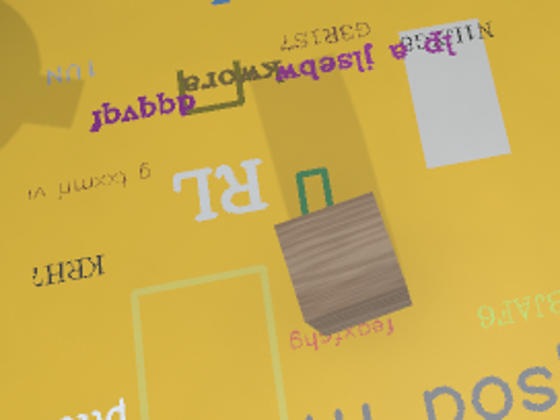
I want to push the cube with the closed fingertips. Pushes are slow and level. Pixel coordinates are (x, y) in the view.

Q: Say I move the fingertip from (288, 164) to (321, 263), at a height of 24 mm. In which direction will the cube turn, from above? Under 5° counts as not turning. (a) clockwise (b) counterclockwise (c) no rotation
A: b
